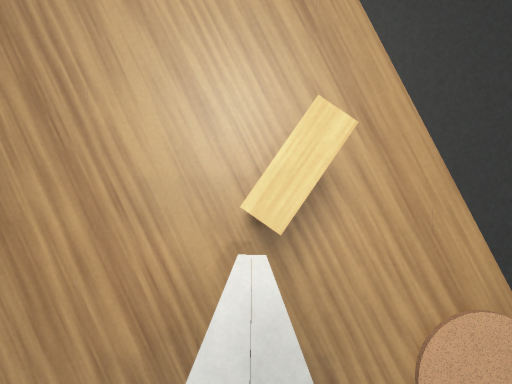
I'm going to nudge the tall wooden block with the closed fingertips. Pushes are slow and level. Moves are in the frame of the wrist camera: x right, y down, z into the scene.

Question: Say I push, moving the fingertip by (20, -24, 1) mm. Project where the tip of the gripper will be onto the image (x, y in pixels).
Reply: (292, 216)

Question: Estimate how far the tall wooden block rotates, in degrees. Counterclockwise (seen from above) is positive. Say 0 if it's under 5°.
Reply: 13
